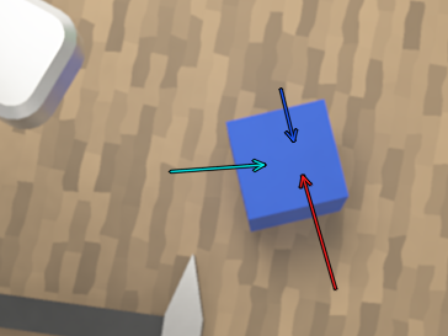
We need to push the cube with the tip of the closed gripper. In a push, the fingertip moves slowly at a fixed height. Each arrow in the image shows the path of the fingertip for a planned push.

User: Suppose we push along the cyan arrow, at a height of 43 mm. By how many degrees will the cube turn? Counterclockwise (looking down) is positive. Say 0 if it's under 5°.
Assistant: 0
